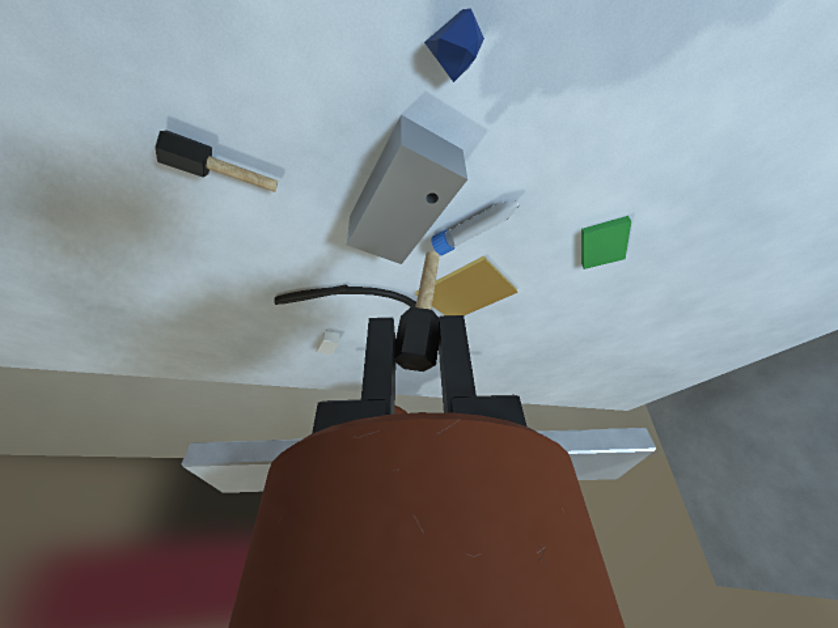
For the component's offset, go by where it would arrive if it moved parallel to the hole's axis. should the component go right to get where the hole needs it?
yes

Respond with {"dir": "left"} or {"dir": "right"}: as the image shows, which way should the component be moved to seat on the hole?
{"dir": "right"}

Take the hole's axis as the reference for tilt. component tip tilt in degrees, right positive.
11

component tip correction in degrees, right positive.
-11

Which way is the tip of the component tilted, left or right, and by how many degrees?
Right, 11 degrees
